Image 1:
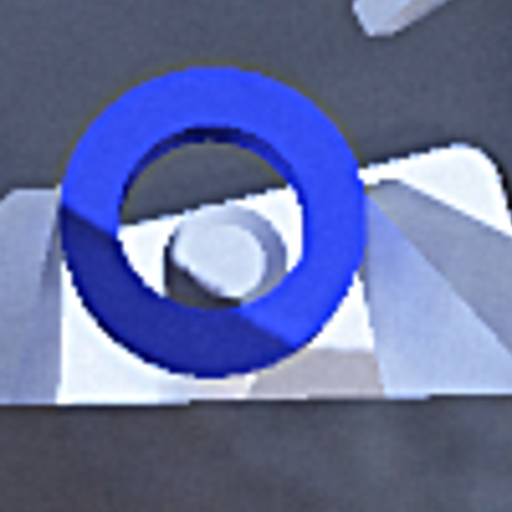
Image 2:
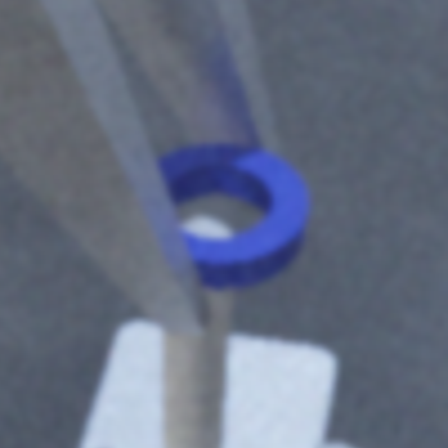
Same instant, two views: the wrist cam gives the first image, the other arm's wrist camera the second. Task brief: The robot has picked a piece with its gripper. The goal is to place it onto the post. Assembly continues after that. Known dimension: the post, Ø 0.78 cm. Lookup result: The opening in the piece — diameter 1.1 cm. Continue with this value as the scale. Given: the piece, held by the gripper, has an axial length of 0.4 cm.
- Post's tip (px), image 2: [197, 232]
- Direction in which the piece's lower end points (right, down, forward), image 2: [0.02, 0.62, 0.78]
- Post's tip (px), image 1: [226, 261]
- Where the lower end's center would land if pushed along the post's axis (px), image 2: [217, 231]
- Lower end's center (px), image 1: [210, 230]

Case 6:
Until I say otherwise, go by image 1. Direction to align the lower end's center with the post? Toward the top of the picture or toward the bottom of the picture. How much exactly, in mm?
Down, 2 mm
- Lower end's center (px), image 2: [217, 230]
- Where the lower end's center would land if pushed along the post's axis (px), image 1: [210, 231]

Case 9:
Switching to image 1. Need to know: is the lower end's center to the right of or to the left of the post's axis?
Left

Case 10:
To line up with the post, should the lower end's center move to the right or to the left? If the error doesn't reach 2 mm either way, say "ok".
ok
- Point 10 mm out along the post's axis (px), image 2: [199, 155]
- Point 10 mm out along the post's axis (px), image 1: [233, 227]
